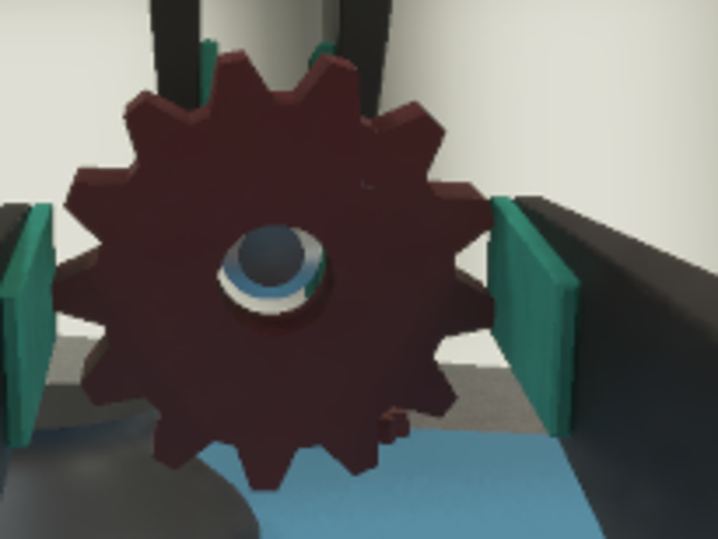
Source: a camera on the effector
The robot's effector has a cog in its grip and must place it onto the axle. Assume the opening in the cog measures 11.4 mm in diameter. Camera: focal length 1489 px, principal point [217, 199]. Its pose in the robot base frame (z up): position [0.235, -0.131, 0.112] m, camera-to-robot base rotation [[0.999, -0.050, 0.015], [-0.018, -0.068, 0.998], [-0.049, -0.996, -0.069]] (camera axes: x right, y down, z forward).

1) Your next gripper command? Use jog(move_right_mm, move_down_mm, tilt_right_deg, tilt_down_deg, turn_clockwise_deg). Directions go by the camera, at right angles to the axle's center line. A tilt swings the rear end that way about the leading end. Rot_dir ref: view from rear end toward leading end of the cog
jog(0.2, 0.0, 0, 0, 0)

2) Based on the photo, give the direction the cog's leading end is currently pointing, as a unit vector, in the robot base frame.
[-0.01, 0.99, 0.15]

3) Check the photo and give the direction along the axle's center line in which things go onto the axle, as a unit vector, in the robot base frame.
[0.00, 0.99, 0.15]

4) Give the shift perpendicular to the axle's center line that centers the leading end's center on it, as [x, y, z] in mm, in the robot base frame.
[0.2, 0.0, 0.0]
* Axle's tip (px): [271, 255]
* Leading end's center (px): [271, 260]
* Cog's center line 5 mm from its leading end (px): [274, 273]
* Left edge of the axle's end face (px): [238, 255]
